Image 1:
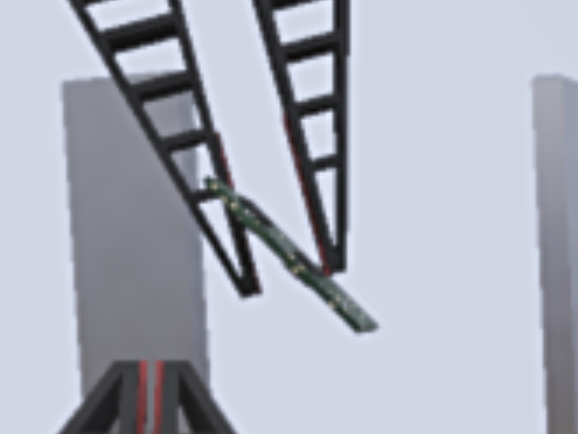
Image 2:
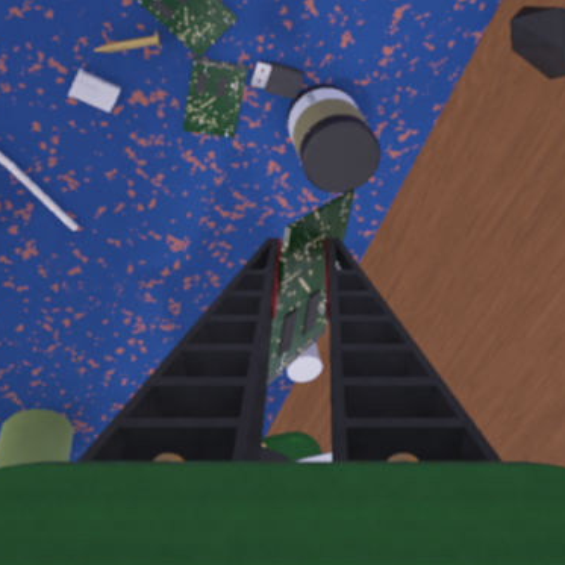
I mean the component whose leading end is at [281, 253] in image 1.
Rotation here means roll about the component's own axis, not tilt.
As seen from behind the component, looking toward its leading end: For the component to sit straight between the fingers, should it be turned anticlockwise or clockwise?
anticlockwise
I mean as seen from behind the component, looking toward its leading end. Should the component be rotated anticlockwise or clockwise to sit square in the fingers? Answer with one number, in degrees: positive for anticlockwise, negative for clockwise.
30
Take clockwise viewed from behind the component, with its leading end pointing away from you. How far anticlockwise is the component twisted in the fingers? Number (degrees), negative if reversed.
-30
